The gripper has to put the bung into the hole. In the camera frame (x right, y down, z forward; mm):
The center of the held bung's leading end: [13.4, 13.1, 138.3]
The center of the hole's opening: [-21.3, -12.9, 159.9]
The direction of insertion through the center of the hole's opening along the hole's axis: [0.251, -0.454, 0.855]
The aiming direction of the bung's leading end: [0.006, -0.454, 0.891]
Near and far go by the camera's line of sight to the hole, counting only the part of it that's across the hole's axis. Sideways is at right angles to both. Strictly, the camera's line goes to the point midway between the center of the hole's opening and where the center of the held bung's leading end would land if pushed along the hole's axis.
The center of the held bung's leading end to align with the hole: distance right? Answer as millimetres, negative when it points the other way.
-42.7
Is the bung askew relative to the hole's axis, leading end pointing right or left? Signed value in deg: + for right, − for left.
-12
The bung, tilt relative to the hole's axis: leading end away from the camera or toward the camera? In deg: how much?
8 deg away
